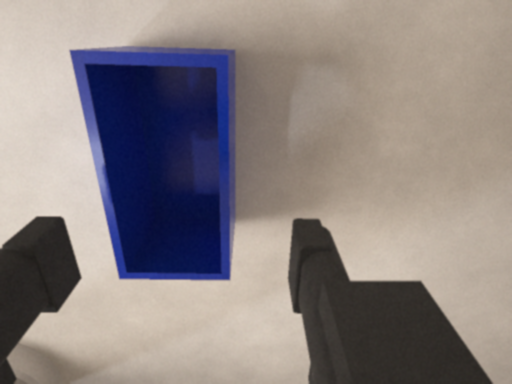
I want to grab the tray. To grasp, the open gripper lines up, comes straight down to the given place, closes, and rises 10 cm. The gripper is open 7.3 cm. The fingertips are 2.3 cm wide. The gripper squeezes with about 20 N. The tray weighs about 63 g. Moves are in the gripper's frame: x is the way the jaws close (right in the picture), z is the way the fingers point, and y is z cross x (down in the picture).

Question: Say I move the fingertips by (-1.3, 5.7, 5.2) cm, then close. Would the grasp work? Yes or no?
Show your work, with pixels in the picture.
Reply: Open fingertips: (122, 275) and (250, 275)
Their height above the table: 2.6 cm
Way in: clear.
Between the pads: nothing. They close 0.8 cm to the side of it.
Answer: No

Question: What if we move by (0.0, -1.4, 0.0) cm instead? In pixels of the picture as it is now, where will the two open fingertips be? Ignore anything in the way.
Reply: (63, 213) and (292, 215)

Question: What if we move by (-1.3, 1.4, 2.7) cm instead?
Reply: (84, 238) and (251, 239)
